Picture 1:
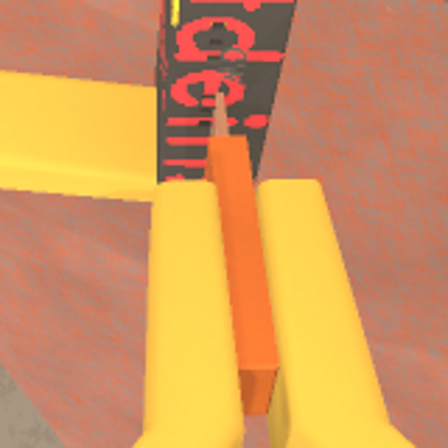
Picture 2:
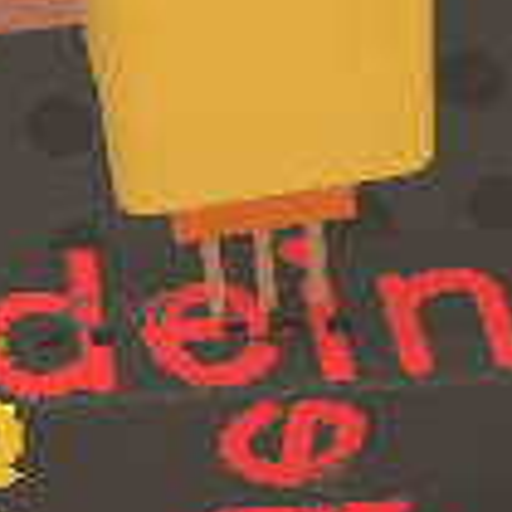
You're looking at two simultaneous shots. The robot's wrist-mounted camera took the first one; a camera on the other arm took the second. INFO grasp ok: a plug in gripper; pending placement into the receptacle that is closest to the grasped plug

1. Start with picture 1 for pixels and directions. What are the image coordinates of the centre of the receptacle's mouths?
x=206, y=111

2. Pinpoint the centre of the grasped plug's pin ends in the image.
x=217, y=111

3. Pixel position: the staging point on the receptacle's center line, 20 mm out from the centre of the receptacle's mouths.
x=213, y=293

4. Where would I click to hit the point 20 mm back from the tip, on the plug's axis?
x=238, y=280

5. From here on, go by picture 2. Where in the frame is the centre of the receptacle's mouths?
x=286, y=326

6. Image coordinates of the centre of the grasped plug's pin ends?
x=267, y=305

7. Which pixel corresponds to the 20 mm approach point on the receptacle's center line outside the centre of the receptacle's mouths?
x=327, y=12

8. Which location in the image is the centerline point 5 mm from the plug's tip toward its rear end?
x=261, y=232

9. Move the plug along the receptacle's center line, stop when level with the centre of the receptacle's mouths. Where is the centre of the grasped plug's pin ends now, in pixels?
x=266, y=313

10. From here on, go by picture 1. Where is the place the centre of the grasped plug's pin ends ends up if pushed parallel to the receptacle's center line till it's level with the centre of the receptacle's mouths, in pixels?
x=217, y=106

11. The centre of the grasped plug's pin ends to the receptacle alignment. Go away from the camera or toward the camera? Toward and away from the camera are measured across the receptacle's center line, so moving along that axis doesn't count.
away

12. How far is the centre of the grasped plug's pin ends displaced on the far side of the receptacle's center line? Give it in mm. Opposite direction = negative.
-0.7

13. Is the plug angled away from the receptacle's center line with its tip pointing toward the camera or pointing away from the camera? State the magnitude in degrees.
8° away

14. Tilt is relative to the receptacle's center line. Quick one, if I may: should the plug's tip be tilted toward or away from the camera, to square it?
Toward

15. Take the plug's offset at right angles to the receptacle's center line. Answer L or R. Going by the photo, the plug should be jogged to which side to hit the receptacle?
L

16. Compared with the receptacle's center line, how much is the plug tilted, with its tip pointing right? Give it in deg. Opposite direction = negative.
-3

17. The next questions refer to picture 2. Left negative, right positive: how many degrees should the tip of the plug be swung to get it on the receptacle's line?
-8°

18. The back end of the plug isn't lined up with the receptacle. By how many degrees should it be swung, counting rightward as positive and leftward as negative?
+8°
